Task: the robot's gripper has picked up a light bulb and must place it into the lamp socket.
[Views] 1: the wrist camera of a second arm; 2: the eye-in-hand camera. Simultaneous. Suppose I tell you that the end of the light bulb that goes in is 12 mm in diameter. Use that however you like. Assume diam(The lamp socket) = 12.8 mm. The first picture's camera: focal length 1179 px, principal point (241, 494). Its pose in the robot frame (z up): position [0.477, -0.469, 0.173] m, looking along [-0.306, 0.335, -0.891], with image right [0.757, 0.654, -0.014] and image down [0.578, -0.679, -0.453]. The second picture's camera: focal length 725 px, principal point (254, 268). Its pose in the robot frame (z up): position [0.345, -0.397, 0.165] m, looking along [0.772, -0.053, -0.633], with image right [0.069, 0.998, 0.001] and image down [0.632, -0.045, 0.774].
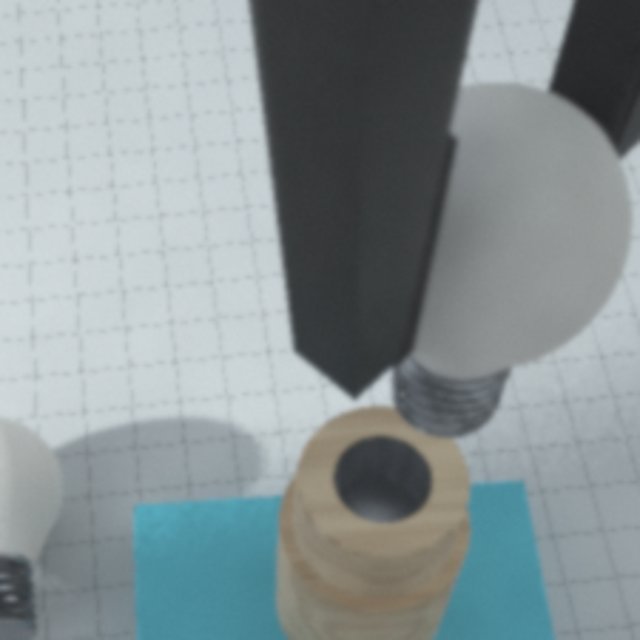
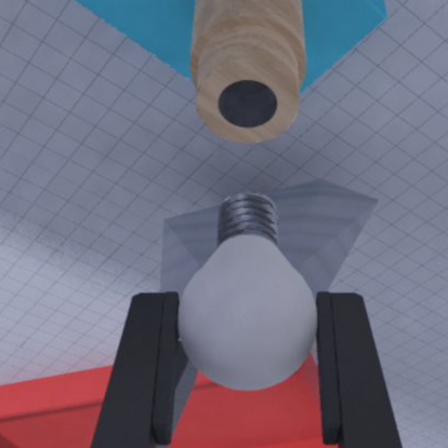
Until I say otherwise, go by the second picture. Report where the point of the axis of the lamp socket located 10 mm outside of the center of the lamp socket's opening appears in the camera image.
(247, 135)
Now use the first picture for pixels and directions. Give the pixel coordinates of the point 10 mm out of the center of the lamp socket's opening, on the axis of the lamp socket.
(390, 440)
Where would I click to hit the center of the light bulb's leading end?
(444, 393)
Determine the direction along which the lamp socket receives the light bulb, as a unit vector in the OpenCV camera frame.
[0.01, 0.45, 0.89]
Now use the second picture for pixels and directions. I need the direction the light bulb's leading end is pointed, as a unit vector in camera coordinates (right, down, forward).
[0.00, -0.77, 0.64]
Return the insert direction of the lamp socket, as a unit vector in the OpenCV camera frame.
[0.00, -0.77, 0.63]
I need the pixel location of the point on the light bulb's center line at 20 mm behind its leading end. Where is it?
(247, 290)
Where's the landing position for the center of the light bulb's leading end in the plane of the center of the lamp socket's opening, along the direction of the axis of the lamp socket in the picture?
(248, 124)
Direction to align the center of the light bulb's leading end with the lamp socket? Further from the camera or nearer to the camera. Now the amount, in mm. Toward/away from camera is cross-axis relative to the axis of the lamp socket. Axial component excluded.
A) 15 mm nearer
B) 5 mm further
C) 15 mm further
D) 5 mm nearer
D
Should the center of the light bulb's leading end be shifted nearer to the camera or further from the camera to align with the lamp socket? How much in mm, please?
5 mm nearer
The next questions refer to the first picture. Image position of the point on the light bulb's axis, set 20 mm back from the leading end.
(473, 276)
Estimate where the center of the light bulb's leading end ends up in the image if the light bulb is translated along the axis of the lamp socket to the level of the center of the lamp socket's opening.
(415, 504)
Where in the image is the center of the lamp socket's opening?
(382, 478)
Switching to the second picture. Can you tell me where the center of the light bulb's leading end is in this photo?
(247, 210)
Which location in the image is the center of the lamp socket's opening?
(247, 104)
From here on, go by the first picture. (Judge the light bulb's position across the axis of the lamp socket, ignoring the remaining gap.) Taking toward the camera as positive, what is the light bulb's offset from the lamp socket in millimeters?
3 mm
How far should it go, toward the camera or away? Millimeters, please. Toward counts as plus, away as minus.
-3 mm
